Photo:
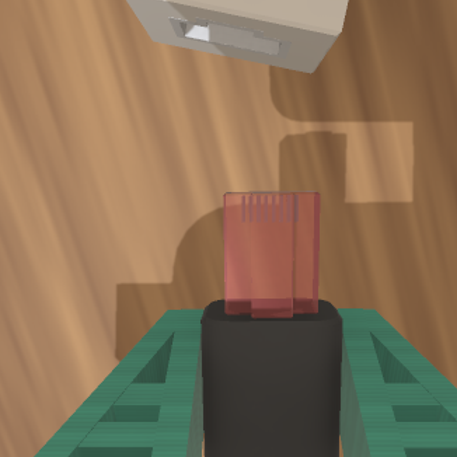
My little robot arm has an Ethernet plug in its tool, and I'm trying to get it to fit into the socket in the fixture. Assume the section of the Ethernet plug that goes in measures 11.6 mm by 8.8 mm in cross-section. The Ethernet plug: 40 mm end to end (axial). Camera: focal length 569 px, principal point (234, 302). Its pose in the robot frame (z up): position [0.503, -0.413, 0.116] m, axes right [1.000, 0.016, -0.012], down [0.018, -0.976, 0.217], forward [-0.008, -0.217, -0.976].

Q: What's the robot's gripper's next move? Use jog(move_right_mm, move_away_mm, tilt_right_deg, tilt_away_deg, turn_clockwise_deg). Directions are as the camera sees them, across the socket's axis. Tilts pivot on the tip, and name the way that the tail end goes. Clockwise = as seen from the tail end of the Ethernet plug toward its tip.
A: jog(-8.3, 1.2, -12, 0, 1)
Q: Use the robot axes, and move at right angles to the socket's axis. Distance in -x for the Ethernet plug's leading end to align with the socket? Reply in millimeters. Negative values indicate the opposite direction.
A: 8.2
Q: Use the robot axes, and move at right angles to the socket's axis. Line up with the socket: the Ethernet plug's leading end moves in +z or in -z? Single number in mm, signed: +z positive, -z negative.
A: -1.2
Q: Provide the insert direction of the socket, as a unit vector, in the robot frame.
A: [0.17, 0.98, 0.00]
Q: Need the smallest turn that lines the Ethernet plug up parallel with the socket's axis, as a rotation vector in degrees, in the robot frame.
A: [0, 0, -12]
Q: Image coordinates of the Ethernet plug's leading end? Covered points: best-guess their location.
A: (270, 192)
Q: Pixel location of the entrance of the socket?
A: (230, 39)
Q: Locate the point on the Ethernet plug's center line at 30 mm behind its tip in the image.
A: (270, 415)
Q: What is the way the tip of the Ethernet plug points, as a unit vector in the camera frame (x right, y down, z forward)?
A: [-0.01, -0.98, -0.21]
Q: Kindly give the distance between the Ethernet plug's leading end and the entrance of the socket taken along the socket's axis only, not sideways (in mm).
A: 16.8 mm
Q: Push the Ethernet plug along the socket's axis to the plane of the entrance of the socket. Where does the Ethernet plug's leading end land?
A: (299, 50)
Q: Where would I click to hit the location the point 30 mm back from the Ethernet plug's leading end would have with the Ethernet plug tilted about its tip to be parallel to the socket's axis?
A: (226, 411)
